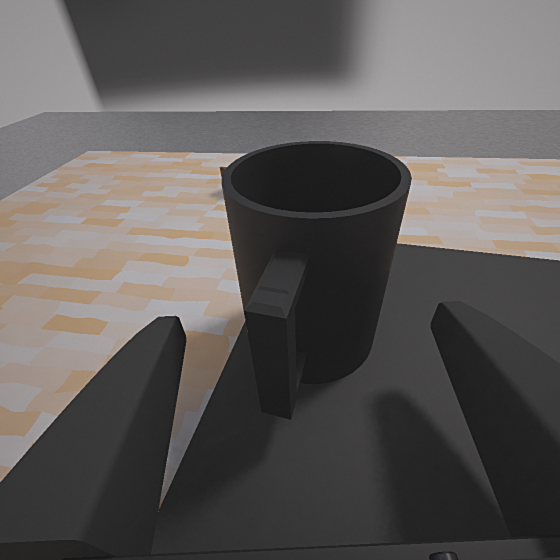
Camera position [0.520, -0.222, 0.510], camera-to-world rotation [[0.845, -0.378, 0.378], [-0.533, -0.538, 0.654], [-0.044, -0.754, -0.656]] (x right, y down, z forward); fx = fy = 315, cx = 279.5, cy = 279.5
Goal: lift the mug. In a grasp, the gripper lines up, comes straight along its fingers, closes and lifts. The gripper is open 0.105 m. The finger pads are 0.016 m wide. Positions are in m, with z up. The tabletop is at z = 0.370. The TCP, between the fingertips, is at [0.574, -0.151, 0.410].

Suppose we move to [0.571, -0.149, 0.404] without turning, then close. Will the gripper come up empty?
No.

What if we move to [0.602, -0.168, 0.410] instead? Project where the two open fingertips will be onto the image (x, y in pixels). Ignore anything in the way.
[261, 322] and [514, 309]

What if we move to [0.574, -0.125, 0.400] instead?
[170, 307] and [383, 295]

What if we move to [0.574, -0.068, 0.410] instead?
[136, 237] and [314, 228]

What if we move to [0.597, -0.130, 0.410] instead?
[213, 278] and [427, 267]

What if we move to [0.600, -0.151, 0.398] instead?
[242, 318] and [464, 307]
